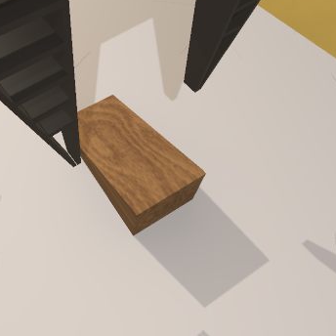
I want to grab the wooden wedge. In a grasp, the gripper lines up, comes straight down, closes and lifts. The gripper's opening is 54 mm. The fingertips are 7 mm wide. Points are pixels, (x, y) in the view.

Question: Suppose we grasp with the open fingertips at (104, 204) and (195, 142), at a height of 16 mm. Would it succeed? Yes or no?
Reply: Yes
